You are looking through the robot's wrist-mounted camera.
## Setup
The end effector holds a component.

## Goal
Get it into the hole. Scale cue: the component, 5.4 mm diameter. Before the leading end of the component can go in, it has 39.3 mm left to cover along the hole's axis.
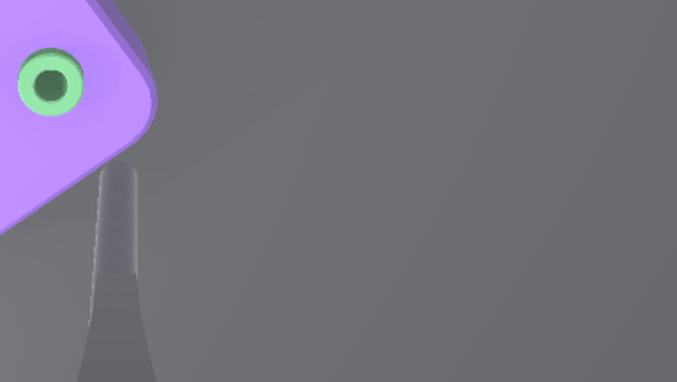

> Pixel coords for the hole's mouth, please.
(51,86)
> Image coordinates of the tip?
(118,177)
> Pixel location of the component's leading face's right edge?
(137,176)
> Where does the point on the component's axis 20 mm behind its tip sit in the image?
(115,251)
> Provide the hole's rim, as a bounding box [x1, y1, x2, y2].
[34, 70, 68, 101]
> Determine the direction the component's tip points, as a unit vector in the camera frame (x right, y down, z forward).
[0.02, -0.52, 0.86]
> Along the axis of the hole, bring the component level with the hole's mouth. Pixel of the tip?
(102,82)
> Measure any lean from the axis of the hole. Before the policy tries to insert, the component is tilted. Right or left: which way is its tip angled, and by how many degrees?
Right, 5 degrees
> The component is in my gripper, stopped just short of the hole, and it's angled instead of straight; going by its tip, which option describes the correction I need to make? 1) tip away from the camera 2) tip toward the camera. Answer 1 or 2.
1
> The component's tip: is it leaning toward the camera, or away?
toward
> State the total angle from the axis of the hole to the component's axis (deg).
6°
